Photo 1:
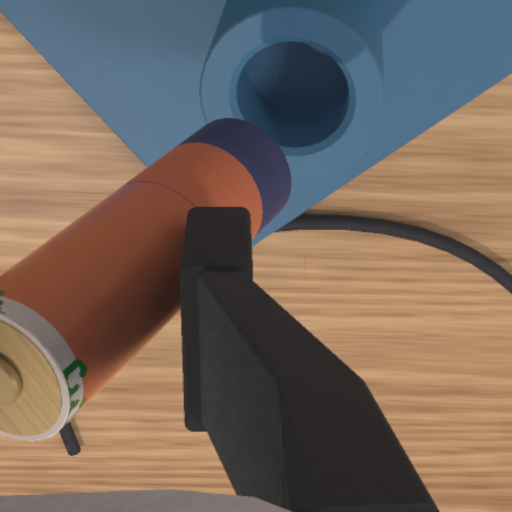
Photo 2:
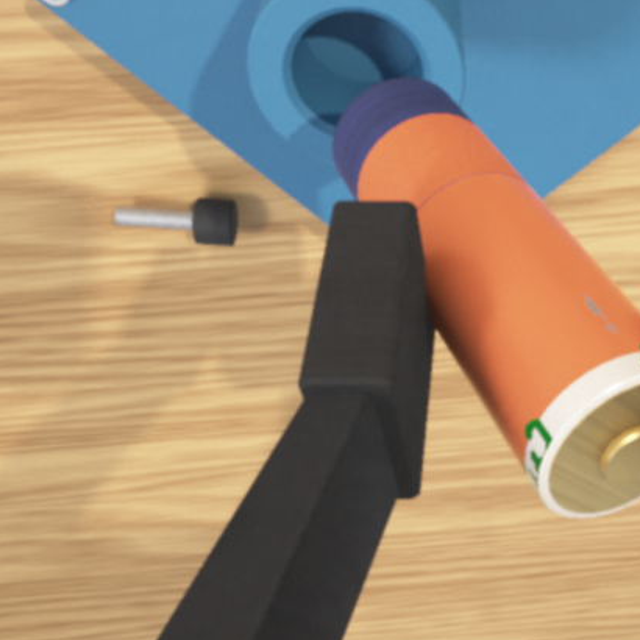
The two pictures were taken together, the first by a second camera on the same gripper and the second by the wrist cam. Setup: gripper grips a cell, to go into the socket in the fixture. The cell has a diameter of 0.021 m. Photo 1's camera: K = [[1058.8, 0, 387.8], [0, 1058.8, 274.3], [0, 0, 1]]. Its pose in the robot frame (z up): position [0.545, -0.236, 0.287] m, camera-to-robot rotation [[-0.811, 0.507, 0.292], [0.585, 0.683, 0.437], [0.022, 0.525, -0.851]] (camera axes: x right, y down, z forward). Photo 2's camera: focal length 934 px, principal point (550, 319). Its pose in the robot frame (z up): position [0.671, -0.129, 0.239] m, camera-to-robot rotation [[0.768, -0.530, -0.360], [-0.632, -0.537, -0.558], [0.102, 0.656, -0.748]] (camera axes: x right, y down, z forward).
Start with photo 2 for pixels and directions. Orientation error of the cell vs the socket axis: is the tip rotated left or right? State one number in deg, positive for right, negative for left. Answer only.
-20.9
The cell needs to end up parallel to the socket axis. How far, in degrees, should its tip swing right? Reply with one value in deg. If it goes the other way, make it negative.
20.9
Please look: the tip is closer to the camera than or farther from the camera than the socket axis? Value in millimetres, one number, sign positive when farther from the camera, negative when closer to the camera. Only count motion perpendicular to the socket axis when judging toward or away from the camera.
-4.7
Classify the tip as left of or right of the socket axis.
Right
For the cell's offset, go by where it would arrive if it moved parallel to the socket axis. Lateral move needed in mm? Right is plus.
-7.3 mm
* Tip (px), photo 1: (240, 170)
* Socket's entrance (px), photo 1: (292, 98)
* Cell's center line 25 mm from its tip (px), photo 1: (172, 229)
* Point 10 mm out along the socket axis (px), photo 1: (289, 117)
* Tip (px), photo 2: (398, 139)
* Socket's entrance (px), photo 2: (357, 78)
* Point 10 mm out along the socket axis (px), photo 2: (354, 105)
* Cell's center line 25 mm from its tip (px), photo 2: (461, 224)
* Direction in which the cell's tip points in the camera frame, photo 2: [-0.46, -0.59, 0.66]
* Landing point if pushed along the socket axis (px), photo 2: (401, 59)
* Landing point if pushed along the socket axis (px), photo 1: (253, 111)
